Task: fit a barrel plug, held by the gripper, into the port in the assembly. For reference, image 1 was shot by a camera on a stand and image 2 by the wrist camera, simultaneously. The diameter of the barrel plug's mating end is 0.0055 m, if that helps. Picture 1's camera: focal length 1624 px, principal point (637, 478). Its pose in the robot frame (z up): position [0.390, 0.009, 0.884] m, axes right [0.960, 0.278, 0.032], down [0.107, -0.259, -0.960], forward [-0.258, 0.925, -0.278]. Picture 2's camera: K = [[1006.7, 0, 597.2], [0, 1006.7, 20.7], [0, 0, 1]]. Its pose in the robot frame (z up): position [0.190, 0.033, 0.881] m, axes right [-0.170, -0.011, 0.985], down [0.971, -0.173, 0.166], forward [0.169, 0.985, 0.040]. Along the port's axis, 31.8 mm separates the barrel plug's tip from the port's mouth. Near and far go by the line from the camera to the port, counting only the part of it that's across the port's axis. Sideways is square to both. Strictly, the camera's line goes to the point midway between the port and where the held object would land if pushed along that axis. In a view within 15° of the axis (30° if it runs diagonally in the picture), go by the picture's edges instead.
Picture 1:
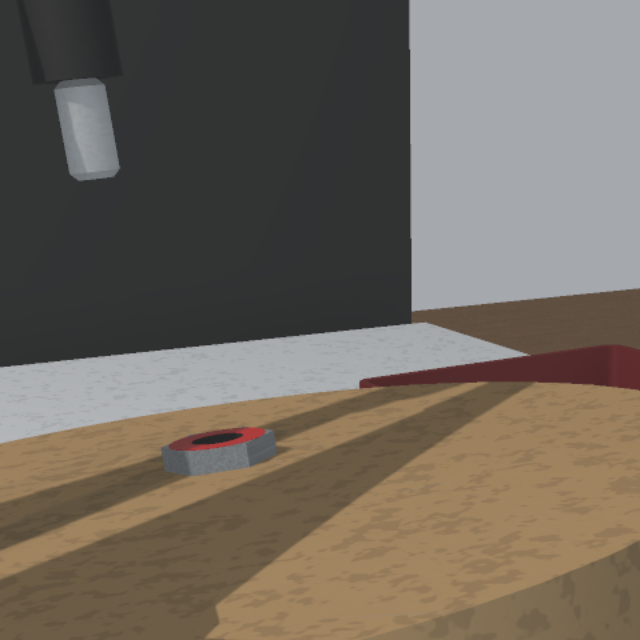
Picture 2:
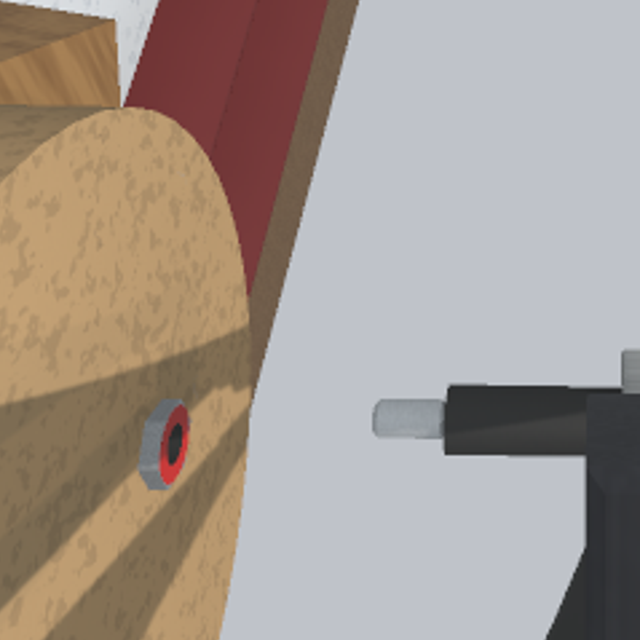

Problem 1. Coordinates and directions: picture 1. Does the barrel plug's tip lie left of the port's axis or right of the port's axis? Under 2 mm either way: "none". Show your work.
Tip at (96, 178), port at (217, 439)
Gap along the axis ≈ 31.8 mm
Pushed straight in, it lands at (147, 449)
Its miss has a component of 70.7 px left
Scale that way ≈ 8.73 px/mm
Offset = 70.7 / 8.73 = 8.1 mm
Answer: Left
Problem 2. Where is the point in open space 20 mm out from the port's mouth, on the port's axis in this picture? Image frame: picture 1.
(187, 272)
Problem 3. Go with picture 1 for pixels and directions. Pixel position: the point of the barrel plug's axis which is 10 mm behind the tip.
(79, 88)
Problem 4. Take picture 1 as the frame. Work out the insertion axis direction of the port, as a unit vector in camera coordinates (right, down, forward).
[0.11, 0.97, 0.24]
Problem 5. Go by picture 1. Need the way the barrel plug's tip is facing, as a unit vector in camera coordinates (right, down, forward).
[0.11, 0.97, 0.23]
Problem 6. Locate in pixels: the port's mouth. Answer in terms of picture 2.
(174, 444)
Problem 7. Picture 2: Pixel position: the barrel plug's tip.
(374, 418)
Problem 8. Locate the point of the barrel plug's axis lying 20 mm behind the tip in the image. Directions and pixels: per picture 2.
(507, 420)
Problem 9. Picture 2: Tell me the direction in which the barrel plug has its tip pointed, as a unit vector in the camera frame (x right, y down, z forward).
[-1.00, -0.02, -0.02]
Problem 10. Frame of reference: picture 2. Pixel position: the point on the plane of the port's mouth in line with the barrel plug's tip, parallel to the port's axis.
(162, 415)
